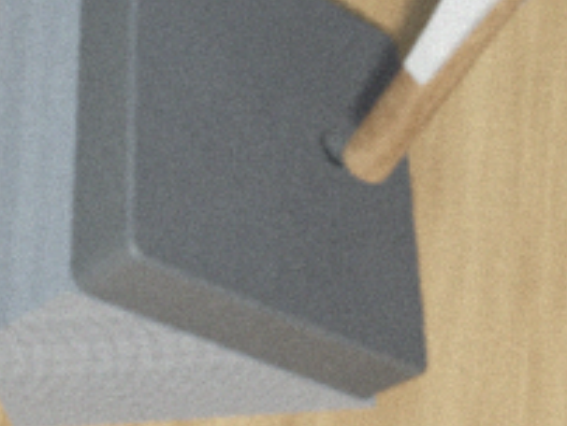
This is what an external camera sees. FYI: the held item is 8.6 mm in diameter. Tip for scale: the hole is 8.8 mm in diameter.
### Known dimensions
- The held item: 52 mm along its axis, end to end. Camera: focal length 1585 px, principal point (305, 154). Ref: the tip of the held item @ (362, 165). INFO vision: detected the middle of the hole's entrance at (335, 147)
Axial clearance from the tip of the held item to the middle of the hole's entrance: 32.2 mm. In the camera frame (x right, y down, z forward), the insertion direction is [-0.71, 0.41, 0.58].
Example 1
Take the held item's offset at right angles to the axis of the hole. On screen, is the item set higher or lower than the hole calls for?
lower
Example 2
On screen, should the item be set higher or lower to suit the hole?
higher
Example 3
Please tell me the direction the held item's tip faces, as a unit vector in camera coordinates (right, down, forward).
[-0.42, 0.60, 0.68]
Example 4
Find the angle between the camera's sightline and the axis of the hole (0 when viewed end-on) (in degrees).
56°
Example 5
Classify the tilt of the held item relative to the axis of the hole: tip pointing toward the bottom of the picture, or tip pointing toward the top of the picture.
Down
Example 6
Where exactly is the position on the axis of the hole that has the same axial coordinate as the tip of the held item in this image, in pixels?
(458, 77)
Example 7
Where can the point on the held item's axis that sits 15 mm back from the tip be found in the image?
(404, 109)
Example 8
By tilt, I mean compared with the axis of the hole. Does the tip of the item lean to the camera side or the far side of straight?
It leans to the far side, by 11°.
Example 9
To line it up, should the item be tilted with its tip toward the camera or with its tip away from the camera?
Tilt it 11° with its tip toward the camera.
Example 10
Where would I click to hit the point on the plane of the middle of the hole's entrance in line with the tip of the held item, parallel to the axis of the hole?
(231, 238)
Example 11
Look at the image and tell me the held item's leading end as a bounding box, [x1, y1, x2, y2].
[346, 150, 379, 180]
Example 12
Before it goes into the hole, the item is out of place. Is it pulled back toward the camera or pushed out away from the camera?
Pulled back
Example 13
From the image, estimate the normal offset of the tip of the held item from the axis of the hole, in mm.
43 mm
